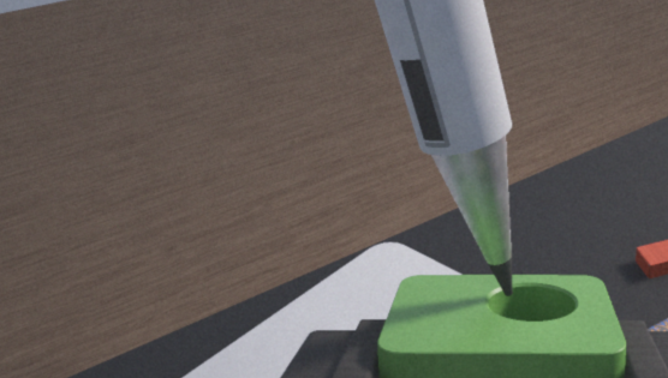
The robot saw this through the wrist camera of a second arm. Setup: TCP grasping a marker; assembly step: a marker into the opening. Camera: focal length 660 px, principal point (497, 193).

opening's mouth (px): (531, 300)
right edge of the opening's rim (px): (575, 301)
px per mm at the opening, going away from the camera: 2.5
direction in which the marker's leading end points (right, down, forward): [0.22, 0.87, 0.45]
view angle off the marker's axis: 55°
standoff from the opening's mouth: 0.4 mm
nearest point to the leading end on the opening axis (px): (531, 298)
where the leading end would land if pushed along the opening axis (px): (508, 295)
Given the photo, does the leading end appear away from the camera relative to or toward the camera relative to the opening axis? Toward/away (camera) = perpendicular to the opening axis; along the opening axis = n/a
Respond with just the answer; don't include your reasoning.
away
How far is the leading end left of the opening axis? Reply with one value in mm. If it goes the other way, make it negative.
+3.9
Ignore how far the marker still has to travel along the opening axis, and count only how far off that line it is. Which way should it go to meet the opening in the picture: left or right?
Right
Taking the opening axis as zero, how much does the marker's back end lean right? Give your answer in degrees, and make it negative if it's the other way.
-12
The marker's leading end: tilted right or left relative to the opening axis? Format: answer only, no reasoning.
right
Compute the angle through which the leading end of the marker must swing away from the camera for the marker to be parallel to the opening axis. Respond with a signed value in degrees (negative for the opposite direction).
-13
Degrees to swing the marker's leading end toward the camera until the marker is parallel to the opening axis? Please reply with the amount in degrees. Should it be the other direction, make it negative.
+13
